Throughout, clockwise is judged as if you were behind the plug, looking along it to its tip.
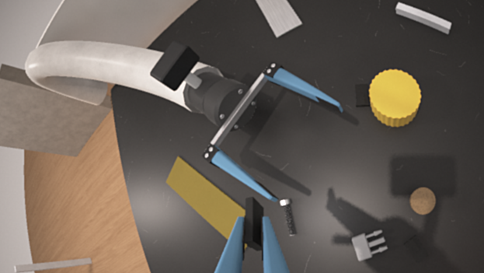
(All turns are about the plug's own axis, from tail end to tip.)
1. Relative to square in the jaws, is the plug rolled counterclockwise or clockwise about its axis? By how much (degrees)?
Counterclockwise, 25.4°
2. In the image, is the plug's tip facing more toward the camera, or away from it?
Away
